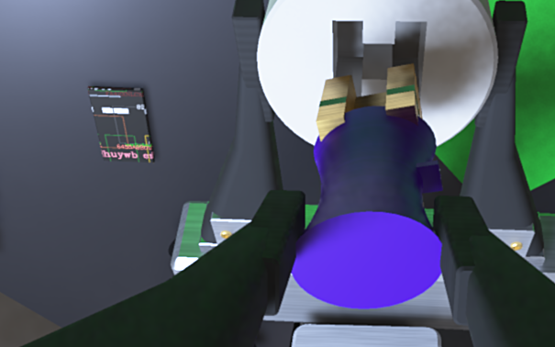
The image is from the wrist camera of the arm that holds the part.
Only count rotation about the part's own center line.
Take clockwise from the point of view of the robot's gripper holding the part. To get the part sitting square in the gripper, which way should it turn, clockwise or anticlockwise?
Clockwise
